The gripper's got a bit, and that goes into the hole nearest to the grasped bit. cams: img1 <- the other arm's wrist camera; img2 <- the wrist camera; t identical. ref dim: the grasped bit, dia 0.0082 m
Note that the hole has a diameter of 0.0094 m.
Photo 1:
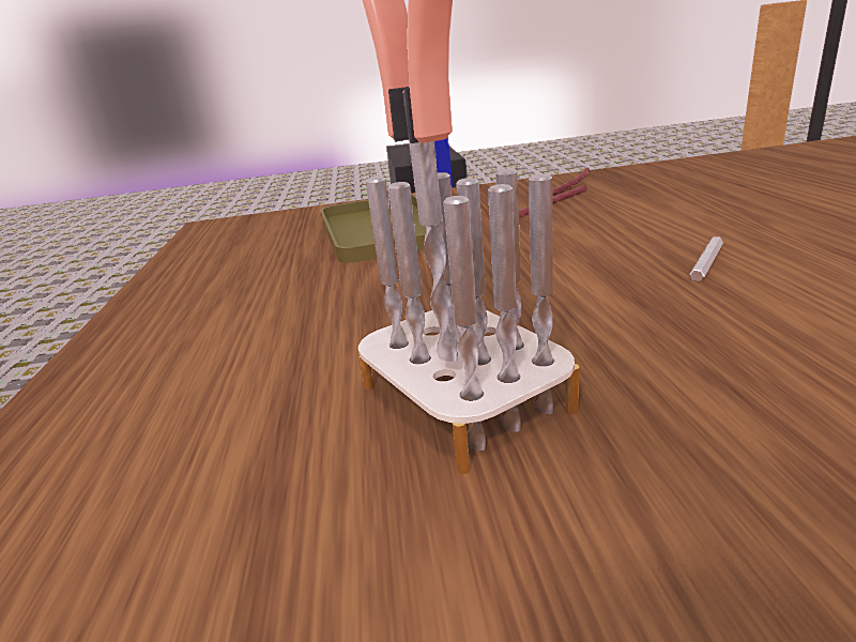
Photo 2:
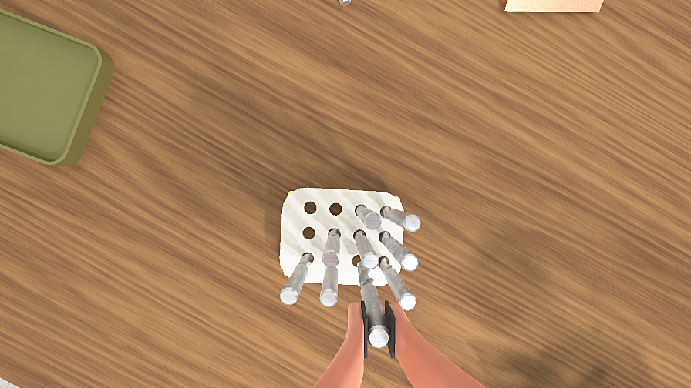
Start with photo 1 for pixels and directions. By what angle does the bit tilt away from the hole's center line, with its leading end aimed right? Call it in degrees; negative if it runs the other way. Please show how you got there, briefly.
Leading end at [448, 358]
50 mm back along its center line: [433, 237]
If it were straight, that would be at [436, 237]
The difference has a component of 3.0 px left
At about 2.79 px/mm, that's 3.0 / 2.79 = 1.1 mm
Its tail end leans asin(1.1 / 50) = 1° that way, so its leading end points right
Answer: 1
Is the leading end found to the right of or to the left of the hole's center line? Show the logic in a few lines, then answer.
Leading end at [448, 358], hole at [444, 375]
Gap along the axis ≈ 8.3 mm
Pushed straight in, it lands at [449, 376]
Its miss has a component of 5.4 px right
Scale that way ≈ 2.48 px/mm
Offset = 5.4 / 2.48 = 2.2 mm
Answer: Right
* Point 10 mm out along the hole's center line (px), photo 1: [442, 353]
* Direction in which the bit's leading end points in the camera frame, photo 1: [0.12, 0.90, 0.42]
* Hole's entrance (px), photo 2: [358, 261]
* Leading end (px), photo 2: [362, 262]
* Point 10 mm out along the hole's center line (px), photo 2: [359, 264]
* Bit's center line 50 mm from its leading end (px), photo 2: [367, 287]
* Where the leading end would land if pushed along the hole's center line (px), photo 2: [361, 260]
